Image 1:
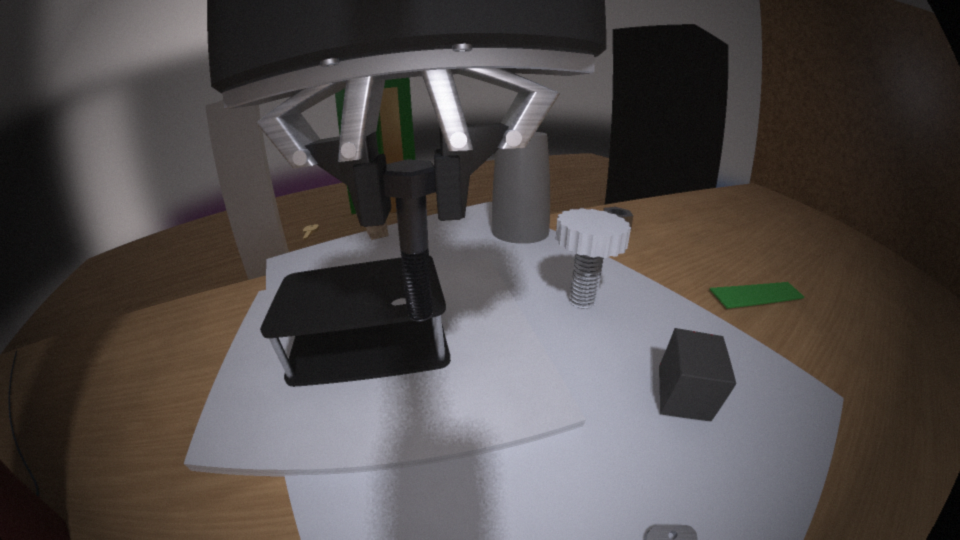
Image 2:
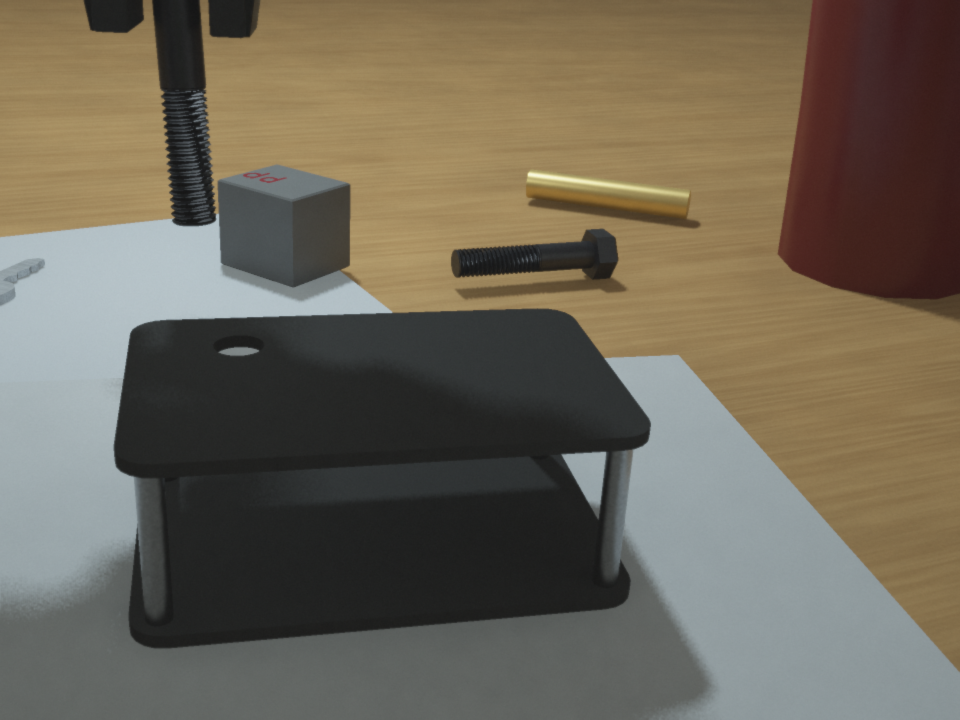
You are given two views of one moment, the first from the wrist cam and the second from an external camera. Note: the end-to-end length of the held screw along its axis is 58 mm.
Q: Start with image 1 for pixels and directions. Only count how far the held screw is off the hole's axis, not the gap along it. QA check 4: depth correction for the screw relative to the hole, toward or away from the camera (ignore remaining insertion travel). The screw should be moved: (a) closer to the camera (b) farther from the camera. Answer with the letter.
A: b
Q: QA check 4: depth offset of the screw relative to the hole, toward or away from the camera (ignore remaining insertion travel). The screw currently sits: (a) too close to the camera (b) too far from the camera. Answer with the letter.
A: a
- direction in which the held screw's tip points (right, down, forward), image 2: [-0.01, 0.93, 0.36]
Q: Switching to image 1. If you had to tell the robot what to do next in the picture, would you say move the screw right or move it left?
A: I'd say move it left.
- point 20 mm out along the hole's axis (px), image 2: (235,252)
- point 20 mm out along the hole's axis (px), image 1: (394,264)
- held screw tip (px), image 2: (194,221)
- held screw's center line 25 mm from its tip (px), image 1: (415,258)
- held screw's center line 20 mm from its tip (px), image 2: (186,131)
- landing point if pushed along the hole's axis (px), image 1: (424,342)
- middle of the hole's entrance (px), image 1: (400,299)
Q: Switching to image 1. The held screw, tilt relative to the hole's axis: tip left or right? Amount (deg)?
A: 2° left
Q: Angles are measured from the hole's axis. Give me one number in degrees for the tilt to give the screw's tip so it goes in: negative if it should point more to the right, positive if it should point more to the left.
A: -2°
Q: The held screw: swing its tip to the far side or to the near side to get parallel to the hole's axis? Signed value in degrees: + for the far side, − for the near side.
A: -4
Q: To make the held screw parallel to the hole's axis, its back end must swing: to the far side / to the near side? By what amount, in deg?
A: 4° to the far side
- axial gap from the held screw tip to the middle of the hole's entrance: 15.2 mm
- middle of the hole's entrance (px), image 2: (238,345)
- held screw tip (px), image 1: (420,313)
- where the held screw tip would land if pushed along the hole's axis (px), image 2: (197,285)
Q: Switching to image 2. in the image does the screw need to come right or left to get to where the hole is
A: right
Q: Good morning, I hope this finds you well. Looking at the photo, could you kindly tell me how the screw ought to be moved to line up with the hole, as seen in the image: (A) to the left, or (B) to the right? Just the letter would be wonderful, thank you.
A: B
